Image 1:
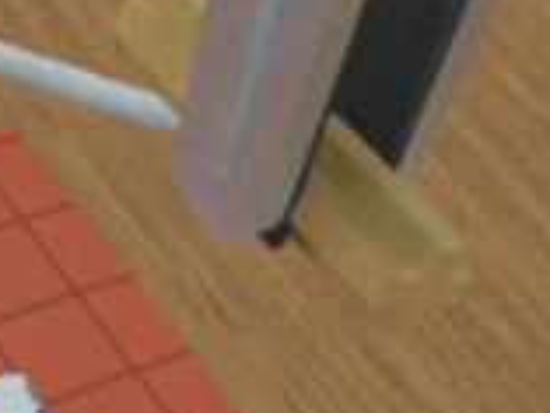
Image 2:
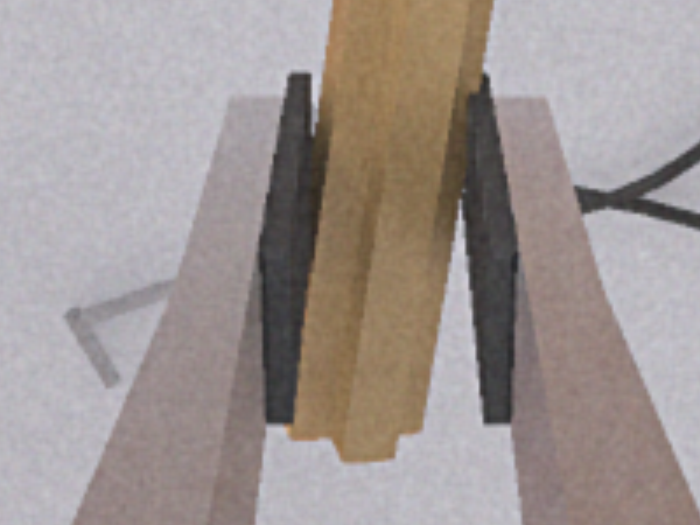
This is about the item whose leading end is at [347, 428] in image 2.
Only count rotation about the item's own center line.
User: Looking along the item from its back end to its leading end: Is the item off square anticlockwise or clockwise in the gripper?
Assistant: Anticlockwise
